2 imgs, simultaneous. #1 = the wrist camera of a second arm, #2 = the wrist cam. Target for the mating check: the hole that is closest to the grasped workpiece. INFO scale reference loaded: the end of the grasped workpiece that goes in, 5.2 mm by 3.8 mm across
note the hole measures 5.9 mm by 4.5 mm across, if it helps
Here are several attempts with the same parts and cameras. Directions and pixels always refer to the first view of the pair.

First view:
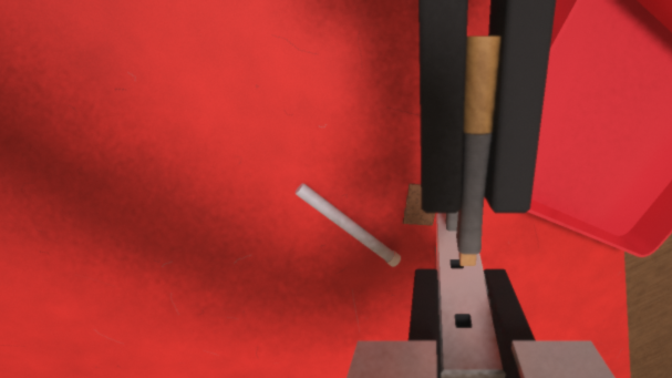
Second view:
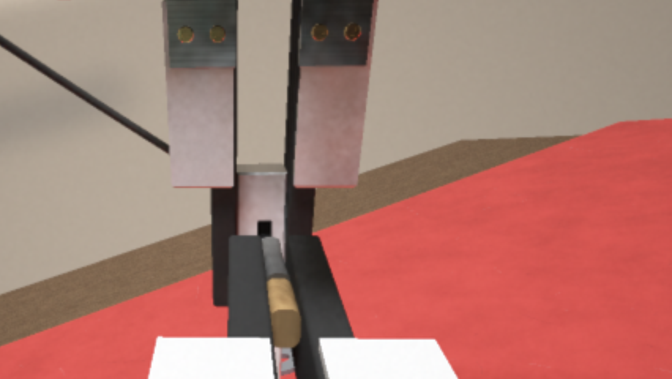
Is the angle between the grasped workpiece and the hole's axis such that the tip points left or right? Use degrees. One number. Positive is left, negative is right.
0
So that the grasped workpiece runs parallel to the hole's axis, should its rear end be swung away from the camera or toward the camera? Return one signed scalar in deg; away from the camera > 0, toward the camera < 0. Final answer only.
0
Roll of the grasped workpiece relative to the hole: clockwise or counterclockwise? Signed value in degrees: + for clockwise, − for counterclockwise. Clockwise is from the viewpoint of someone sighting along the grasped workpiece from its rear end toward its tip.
0
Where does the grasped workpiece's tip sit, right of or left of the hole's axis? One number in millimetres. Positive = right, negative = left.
0.0

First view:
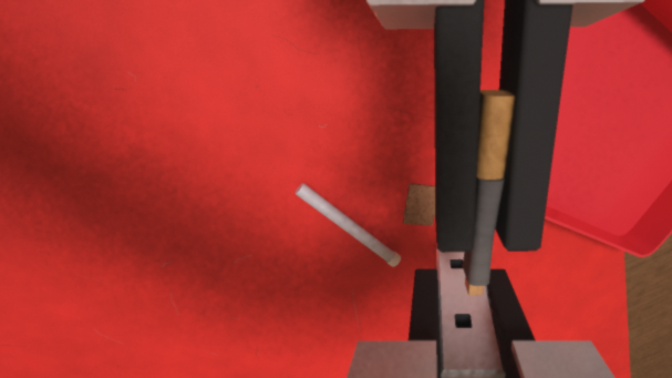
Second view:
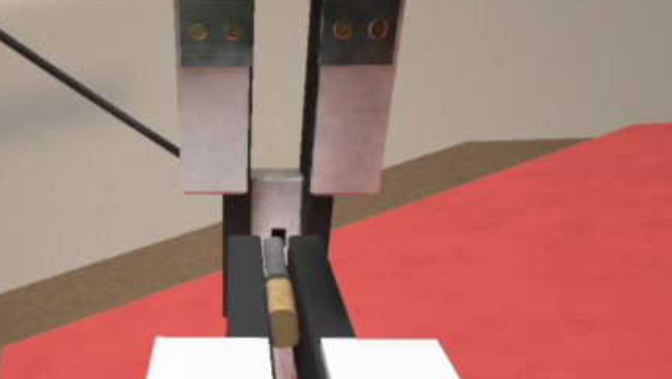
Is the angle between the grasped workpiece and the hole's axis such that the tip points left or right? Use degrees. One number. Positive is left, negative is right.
2
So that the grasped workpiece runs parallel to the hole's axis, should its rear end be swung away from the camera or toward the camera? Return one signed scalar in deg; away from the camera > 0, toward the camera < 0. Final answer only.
0
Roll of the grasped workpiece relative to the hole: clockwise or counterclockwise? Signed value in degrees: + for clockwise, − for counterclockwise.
-7
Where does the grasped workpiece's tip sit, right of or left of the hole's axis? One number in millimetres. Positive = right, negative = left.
2.1

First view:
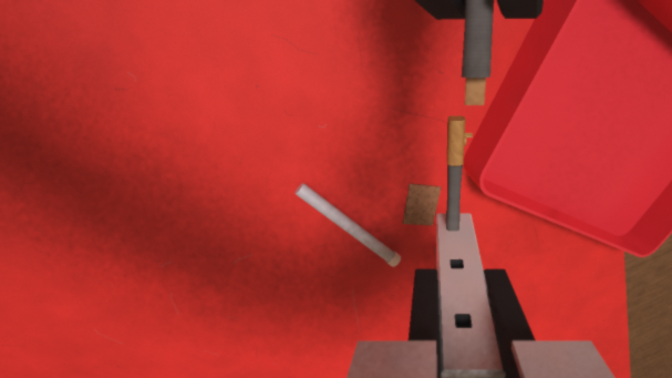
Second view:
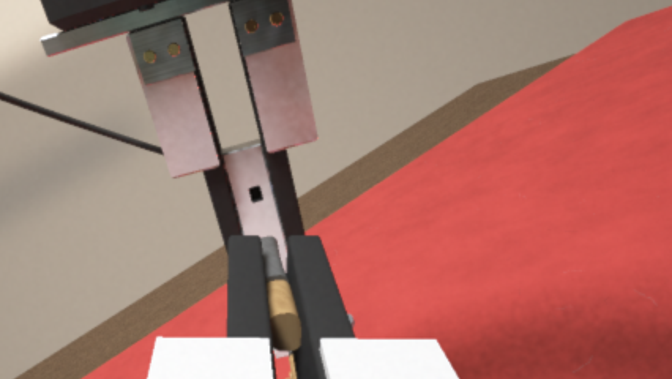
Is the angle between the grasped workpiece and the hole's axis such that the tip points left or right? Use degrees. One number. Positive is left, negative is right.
-1
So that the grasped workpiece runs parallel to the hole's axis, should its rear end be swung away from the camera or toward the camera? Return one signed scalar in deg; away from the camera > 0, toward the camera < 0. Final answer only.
-2
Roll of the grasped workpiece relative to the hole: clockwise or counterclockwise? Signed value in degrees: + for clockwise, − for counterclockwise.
7
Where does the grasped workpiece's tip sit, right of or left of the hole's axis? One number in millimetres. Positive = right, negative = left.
-0.6

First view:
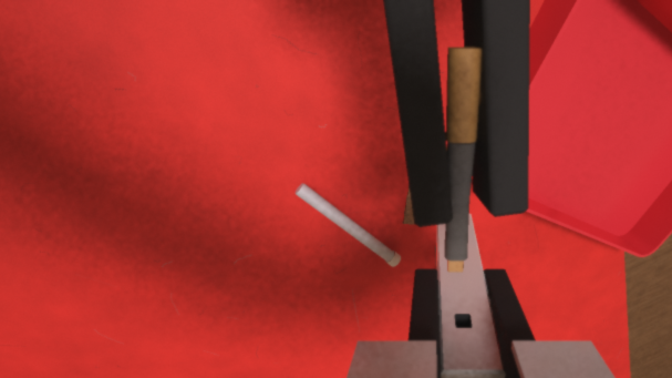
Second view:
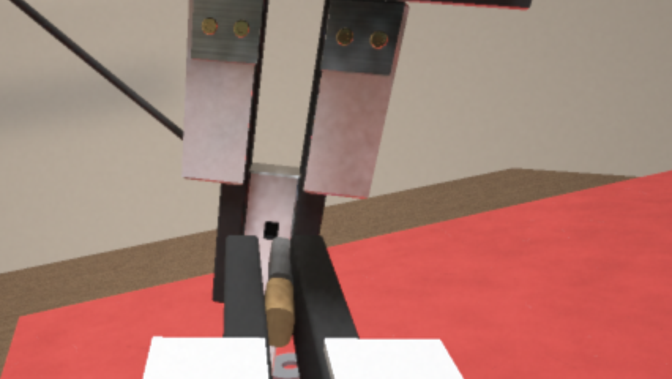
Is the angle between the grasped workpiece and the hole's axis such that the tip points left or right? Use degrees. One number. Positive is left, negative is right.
0
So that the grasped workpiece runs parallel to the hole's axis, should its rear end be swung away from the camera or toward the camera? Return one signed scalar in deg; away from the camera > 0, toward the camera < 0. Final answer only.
0
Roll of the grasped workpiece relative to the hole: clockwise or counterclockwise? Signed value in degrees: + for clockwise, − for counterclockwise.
2
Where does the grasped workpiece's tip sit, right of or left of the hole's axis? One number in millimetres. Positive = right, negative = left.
-2.9

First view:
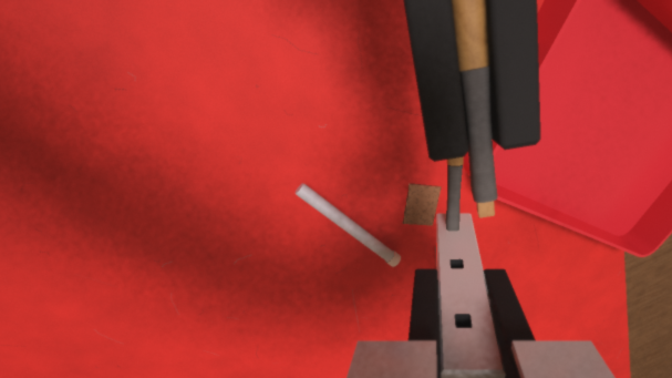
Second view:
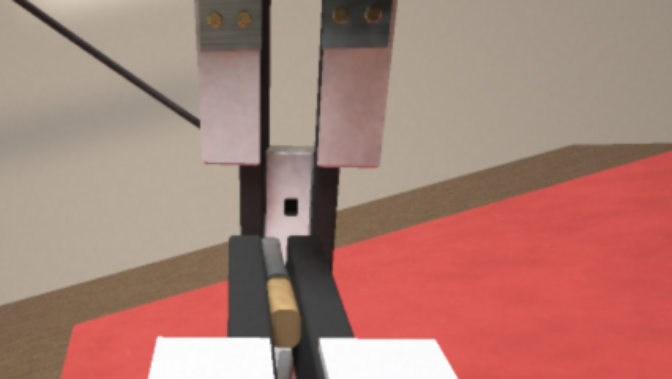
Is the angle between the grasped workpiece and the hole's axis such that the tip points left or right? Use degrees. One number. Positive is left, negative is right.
-9
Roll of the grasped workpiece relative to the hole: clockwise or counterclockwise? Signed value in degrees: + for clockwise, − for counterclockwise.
0
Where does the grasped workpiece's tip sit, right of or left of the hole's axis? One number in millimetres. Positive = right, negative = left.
3.5
